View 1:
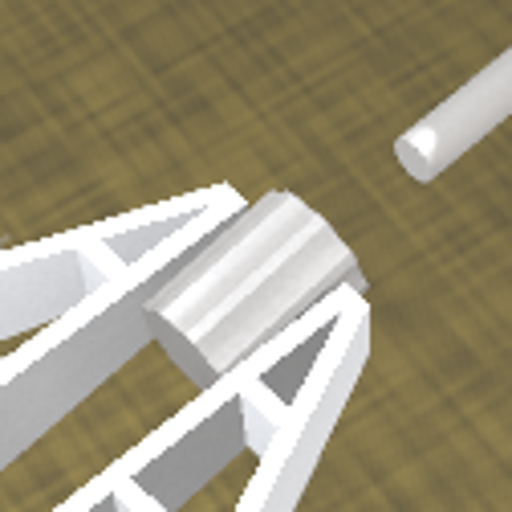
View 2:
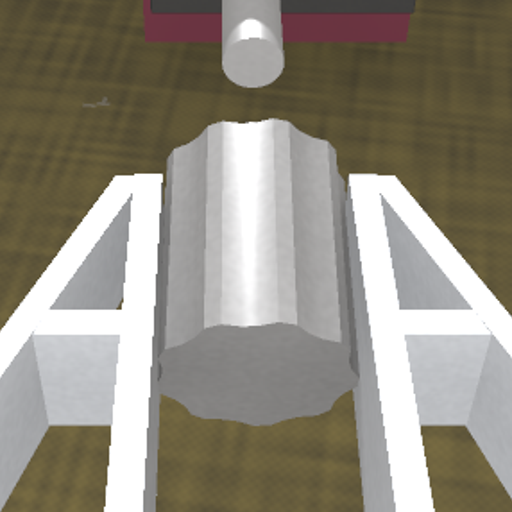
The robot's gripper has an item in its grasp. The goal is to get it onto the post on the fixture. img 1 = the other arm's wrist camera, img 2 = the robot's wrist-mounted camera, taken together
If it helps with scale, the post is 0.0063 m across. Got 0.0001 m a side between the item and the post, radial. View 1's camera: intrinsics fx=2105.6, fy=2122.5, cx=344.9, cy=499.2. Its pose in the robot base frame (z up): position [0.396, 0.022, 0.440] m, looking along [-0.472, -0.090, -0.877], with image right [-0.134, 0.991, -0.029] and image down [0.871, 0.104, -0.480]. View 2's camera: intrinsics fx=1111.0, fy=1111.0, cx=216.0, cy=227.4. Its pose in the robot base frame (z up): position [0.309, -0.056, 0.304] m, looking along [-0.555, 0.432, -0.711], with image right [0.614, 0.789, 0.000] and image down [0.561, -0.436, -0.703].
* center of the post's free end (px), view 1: (413, 160)
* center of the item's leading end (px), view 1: (319, 242)
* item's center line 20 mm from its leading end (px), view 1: (197, 353)
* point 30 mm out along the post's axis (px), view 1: (231, 309)
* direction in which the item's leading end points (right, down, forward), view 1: [0.71, -0.67, 0.20]
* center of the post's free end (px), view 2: (253, 63)
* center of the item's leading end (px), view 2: (253, 177)
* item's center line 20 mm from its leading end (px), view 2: (256, 363)
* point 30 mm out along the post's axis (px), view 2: (261, 282)
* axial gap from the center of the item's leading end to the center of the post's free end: 16 mm
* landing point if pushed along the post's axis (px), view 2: (250, 74)
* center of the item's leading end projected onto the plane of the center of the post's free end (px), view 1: (411, 166)
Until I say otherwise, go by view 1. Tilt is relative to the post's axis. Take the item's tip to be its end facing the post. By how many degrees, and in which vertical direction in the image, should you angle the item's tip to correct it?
3° down
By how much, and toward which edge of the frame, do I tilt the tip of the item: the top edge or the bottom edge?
3° toward the bottom edge
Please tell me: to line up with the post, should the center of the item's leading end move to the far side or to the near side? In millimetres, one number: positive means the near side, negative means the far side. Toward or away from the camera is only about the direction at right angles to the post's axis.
1
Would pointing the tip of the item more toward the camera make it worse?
Yes
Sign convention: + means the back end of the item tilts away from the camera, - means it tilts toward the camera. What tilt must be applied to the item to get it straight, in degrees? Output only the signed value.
-6
